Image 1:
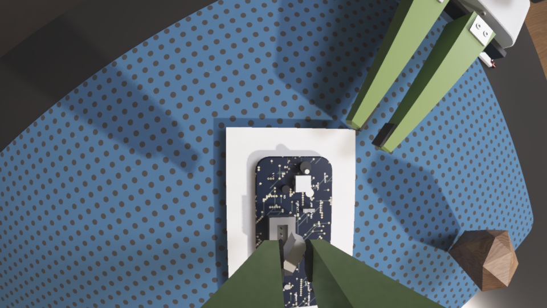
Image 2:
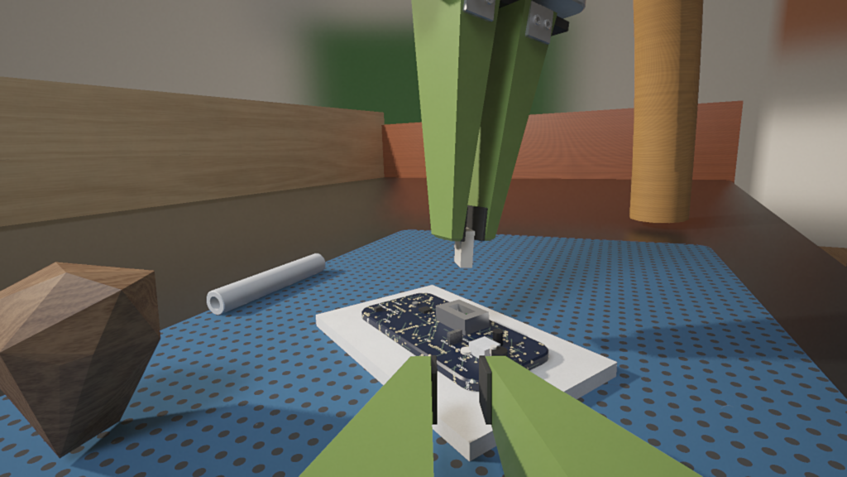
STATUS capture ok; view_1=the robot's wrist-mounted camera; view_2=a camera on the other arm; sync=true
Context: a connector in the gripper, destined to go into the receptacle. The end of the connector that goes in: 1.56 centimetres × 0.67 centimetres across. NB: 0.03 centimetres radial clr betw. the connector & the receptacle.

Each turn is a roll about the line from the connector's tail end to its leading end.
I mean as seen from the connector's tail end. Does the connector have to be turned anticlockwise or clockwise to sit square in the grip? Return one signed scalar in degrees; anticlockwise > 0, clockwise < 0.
27
